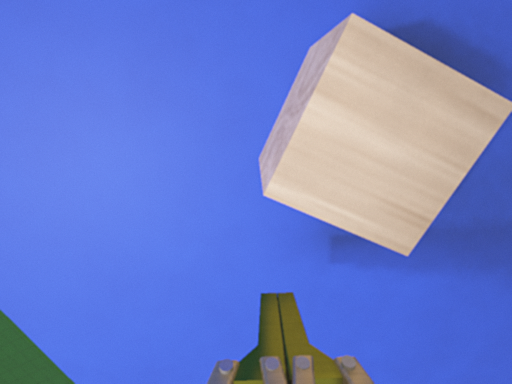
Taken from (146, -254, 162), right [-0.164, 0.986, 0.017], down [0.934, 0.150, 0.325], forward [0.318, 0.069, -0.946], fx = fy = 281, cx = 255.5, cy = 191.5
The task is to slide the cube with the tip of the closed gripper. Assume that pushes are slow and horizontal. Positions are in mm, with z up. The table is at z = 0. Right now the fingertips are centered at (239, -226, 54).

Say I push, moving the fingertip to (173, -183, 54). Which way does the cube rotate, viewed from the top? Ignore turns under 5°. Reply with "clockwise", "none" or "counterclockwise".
counterclockwise

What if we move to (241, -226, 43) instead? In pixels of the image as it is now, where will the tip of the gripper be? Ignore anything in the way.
(274, 296)

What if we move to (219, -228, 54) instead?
(280, 273)
